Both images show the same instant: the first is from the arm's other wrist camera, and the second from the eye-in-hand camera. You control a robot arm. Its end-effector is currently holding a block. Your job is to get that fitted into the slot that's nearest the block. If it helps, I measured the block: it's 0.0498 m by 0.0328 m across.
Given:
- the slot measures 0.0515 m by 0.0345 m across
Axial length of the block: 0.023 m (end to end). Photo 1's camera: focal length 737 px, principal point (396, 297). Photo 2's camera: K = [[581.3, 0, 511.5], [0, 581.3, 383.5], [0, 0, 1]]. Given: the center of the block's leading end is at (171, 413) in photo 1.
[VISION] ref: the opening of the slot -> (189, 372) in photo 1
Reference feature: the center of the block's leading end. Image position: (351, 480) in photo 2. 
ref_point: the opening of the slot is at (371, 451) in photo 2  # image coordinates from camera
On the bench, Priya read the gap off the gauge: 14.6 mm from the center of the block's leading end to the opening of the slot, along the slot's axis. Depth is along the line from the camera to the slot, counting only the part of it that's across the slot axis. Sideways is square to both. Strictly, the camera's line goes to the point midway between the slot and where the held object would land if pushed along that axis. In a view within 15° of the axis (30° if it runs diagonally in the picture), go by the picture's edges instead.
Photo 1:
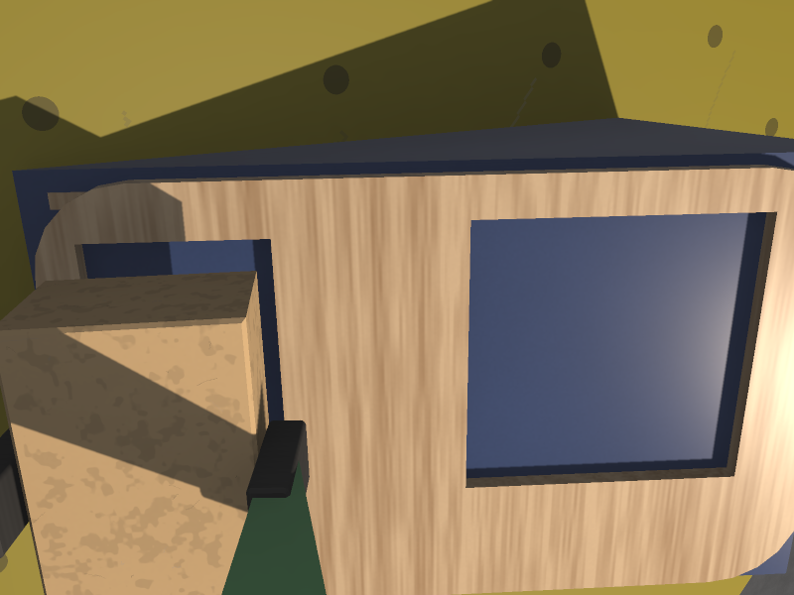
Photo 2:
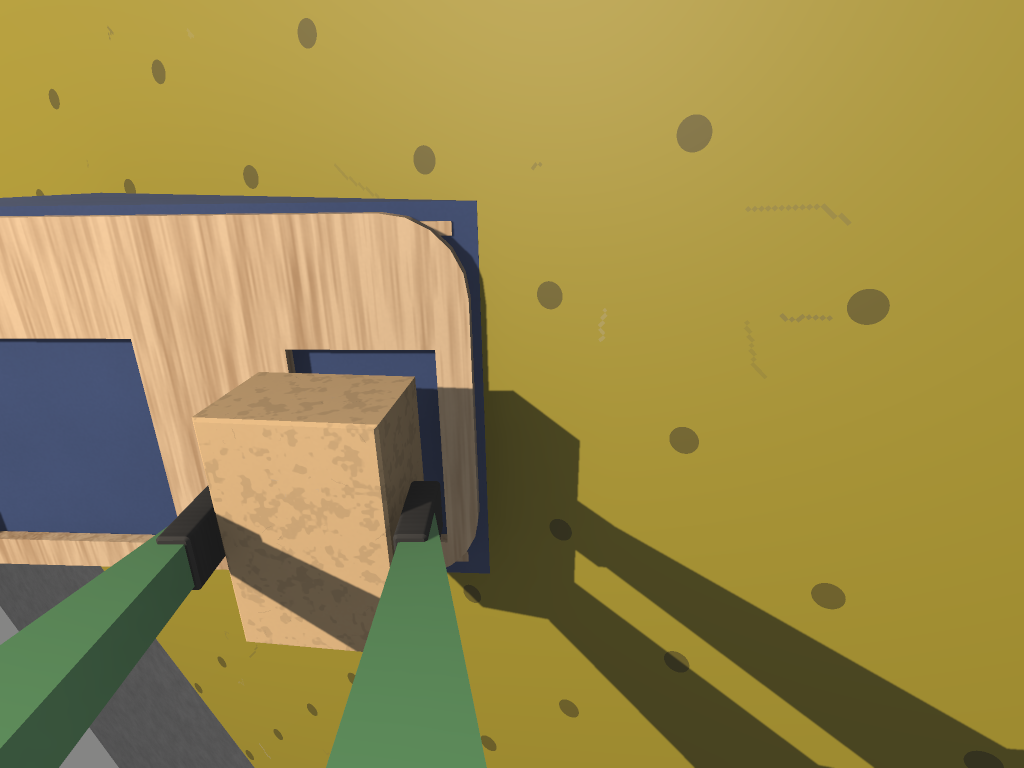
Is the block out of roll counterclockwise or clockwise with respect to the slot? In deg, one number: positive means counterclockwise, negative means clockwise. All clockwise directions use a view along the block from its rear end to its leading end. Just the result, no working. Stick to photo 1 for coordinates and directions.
0.0

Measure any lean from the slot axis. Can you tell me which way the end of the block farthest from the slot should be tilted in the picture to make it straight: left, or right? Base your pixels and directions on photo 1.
Left

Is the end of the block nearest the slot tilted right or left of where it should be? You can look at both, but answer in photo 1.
left

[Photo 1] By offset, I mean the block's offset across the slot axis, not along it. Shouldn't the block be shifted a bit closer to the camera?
Yes

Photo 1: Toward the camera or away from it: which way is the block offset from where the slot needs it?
Away

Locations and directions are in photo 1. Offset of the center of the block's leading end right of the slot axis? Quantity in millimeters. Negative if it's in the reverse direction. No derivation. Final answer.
0.3

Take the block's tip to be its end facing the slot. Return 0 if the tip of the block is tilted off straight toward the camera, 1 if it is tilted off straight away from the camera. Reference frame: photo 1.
1

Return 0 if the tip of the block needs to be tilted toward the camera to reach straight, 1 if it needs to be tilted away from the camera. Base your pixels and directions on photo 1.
0
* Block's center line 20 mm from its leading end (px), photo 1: (147, 477)
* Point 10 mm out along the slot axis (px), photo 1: (176, 397)
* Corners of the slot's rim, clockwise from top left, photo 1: (74, 244), (270, 238), (289, 485), (116, 492)
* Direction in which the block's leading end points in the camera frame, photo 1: [-0.11, -0.32, 0.94]
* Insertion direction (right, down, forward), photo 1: [-0.05, -0.34, 0.94]
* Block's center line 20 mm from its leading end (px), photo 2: (311, 536)
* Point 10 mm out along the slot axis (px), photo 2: (358, 472)
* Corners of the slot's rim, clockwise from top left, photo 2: (284, 349), (435, 350), (447, 542), (315, 539)
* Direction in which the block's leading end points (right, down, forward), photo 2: [0.12, -0.37, 0.92]
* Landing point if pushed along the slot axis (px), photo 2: (370, 448)
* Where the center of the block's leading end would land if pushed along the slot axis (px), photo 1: (189, 376)

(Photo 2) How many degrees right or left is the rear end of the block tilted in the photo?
2.6° left.

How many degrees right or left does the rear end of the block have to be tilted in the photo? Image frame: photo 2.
2.6° right.
